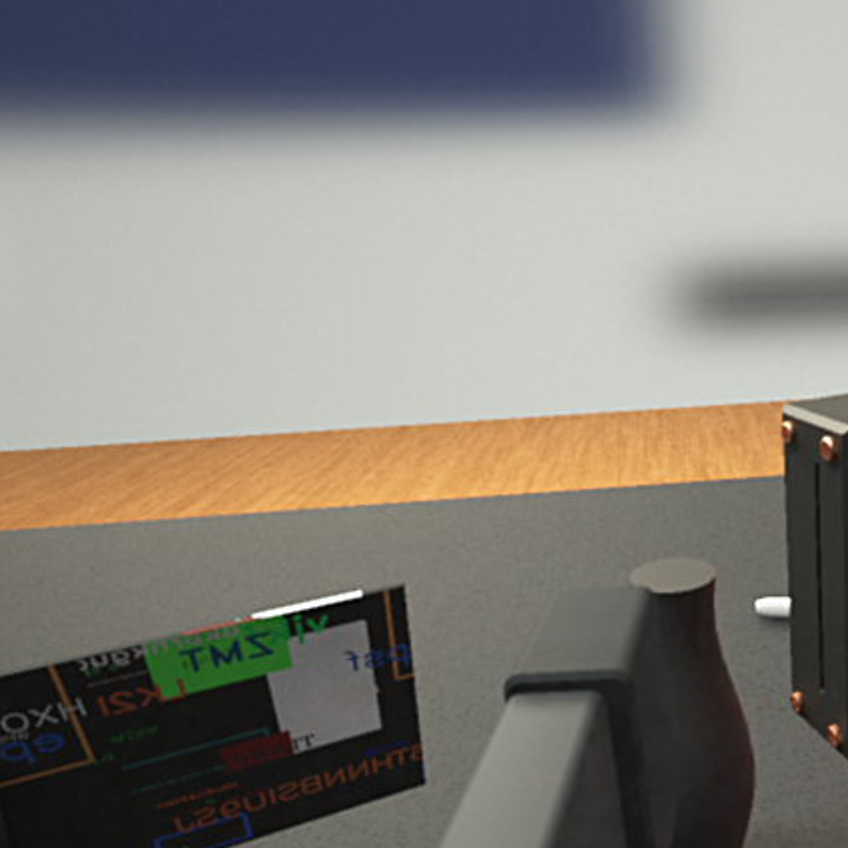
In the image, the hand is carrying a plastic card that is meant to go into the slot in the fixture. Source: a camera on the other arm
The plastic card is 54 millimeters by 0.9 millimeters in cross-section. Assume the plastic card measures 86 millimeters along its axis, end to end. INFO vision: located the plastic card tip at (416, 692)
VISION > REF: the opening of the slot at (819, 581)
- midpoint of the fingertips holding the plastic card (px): (6, 816)
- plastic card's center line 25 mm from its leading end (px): (262, 735)
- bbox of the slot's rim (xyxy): [814, 467, 823, 688]
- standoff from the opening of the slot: 86 mm
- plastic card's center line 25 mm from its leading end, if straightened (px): (262, 733)
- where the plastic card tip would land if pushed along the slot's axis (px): (818, 586)
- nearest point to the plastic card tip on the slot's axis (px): (415, 687)
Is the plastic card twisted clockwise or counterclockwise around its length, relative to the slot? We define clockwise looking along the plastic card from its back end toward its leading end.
clockwise
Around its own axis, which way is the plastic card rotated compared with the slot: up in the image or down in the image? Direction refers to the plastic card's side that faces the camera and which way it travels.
down
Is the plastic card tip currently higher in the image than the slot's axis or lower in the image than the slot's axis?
lower
